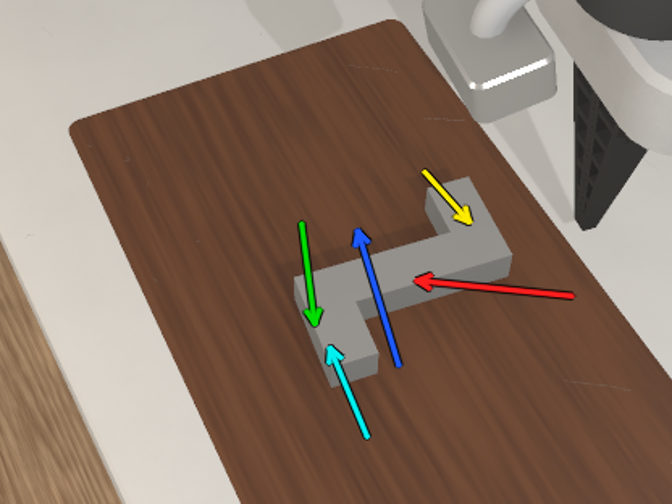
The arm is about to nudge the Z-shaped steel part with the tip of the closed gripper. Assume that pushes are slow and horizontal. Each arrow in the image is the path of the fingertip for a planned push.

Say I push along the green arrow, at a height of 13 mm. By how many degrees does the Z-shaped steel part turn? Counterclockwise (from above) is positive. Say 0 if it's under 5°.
22
